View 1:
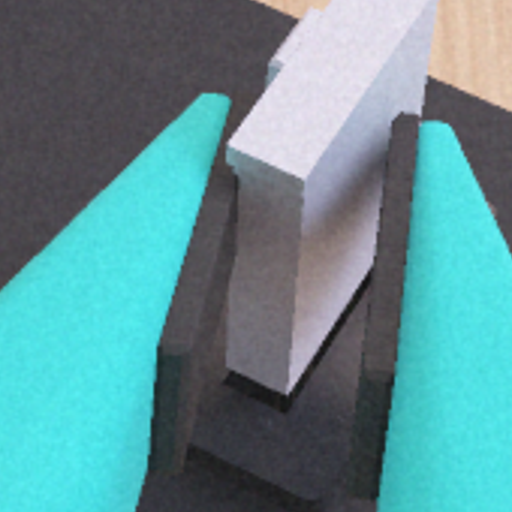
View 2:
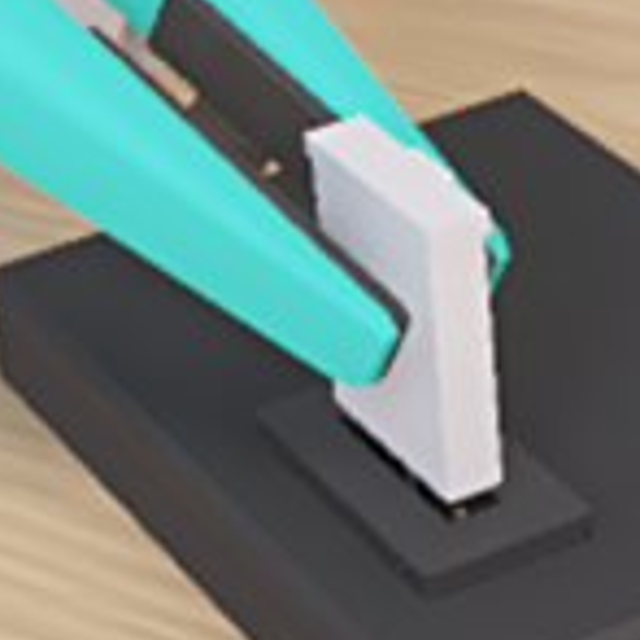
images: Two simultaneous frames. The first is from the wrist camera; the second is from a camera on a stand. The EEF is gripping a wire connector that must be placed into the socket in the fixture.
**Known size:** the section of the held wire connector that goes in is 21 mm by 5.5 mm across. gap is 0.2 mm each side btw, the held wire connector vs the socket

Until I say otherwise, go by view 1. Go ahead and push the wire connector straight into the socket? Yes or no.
Yes. It's lined up and straight, so push it straight in.

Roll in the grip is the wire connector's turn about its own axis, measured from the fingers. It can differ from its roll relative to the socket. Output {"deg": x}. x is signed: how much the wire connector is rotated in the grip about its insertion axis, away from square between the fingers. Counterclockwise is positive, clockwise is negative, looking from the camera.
{"deg": -21}
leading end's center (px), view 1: [318, 289]
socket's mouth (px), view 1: [316, 303]
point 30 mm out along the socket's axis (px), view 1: [341, 60]
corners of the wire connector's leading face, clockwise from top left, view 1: [347, 187], [406, 213], [287, 398], [225, 368]
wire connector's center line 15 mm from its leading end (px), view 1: [329, 174]
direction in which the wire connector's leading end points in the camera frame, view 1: [-0.06, 0.57, 0.82]
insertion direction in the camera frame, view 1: [-0.06, 0.57, 0.82]
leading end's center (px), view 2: [416, 442]
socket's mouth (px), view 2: [417, 459]
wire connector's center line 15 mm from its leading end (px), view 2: [405, 303]
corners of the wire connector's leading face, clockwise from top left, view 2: [336, 402], [386, 384], [500, 484], [449, 504]
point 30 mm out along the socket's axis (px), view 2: [394, 178]
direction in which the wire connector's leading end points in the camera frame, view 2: [0.11, 0.89, 0.44]
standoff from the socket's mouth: 1.9 mm
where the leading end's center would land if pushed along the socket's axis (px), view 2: [418, 459]
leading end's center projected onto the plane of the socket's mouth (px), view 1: [317, 302]
